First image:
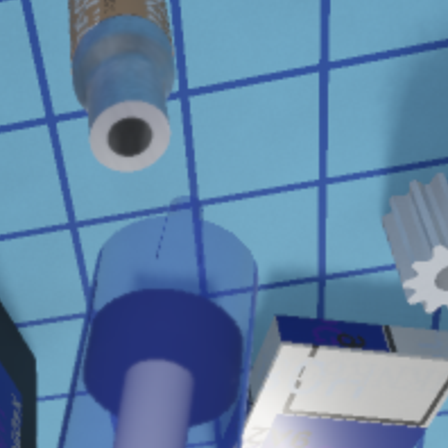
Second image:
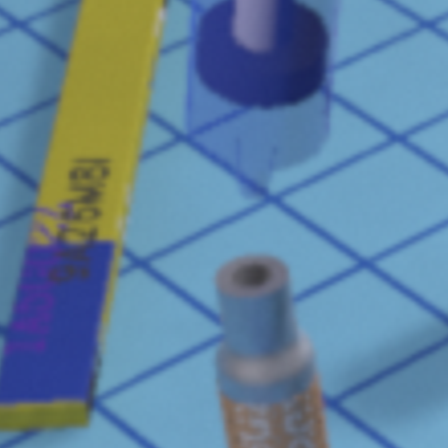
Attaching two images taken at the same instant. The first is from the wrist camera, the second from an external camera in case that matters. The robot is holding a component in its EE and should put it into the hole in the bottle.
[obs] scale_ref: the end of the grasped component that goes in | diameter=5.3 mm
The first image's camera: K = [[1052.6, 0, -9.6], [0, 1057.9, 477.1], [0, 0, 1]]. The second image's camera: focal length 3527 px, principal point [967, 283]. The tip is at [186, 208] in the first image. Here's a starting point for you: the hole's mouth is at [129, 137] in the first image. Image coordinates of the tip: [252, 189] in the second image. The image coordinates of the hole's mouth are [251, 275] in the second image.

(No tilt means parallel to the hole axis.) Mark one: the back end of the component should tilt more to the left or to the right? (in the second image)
left
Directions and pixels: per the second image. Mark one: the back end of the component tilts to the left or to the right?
right
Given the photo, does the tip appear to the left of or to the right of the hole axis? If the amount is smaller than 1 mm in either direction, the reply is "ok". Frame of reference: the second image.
right
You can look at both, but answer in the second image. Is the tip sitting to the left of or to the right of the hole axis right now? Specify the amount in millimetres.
1.9 mm right
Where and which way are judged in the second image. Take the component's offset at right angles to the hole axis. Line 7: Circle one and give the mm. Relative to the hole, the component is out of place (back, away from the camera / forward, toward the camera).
Back, away from the camera, 7.9 mm
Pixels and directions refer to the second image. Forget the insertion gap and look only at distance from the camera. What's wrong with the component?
Too far from the camera.
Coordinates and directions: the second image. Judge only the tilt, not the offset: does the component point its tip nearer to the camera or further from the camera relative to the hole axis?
further
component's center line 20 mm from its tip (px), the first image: [167, 328]
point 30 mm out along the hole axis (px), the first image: [145, 294]
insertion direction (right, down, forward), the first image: [0.02, -0.78, 0.63]
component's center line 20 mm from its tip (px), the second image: [260, 78]
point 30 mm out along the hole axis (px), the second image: [223, 94]
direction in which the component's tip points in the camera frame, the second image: [-0.18, 0.73, 0.65]
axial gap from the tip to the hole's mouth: 9.0 mm
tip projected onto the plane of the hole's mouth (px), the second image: [260, 241]
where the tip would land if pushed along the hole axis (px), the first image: [179, 165]
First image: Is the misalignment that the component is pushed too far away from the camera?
Yes
